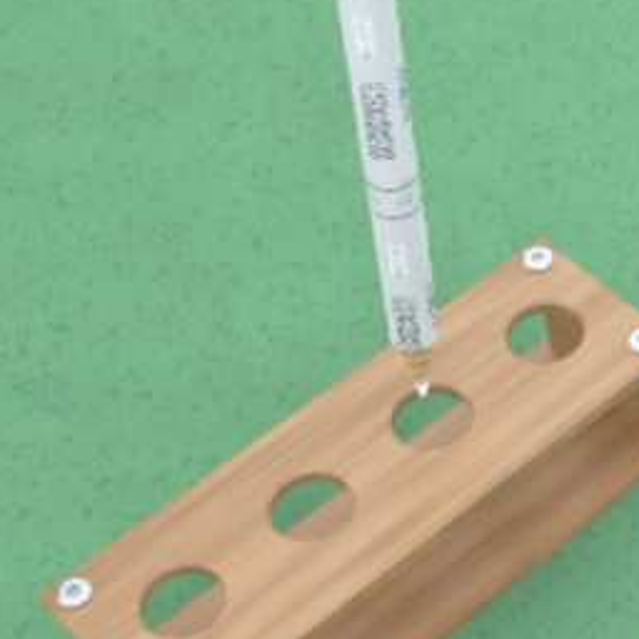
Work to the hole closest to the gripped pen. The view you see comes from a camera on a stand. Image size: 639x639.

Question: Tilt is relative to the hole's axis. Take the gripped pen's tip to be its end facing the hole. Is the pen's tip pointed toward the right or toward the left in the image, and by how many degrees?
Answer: Toward the left, 4°
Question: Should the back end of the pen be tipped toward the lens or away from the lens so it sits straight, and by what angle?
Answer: Toward the lens, 3°
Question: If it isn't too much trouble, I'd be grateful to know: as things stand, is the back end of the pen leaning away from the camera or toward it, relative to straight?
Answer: Away
